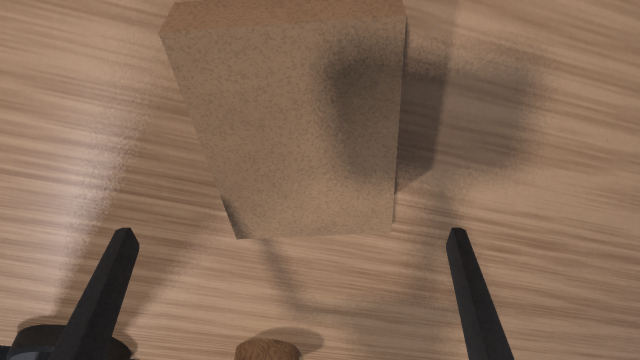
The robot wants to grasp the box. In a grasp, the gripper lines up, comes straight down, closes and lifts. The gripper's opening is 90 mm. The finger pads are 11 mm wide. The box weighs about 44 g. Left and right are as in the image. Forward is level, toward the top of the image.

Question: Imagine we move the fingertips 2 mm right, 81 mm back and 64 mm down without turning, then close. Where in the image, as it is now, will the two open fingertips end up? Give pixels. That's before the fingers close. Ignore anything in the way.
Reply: [223, 225] and [395, 225]

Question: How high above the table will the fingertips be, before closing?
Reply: 8 mm

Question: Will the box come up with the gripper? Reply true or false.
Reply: false
